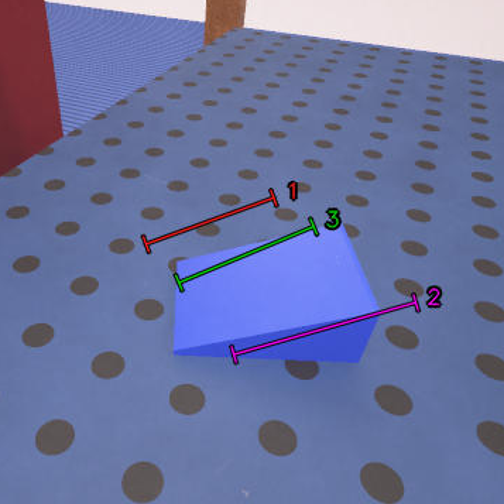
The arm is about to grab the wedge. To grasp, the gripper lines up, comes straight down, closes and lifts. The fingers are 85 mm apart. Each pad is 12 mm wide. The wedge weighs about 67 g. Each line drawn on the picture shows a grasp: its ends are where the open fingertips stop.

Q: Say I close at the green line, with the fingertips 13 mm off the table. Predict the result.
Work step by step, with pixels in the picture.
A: Open fingertips: (178, 282) and (313, 226)
Way in: clear.
The fingers overlap it by 8 mm from their tips.
They meet a corner or a slope.
That's too steep for friction to hold.
Answer: It slips out of the fingers as they lift.
